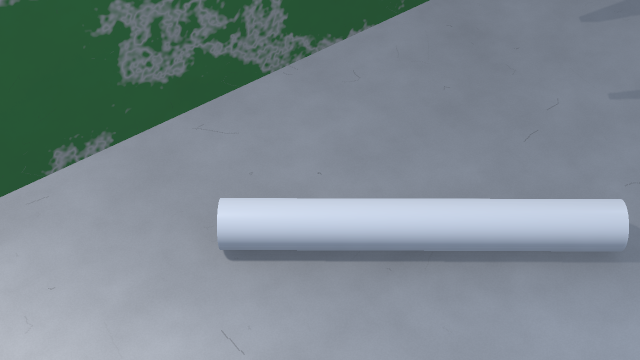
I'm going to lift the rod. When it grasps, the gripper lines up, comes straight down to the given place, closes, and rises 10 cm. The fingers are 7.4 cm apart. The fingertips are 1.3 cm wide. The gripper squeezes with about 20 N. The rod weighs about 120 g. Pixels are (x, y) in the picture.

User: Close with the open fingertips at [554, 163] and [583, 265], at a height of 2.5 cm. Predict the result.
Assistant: It slips out of the fingers as they lift.
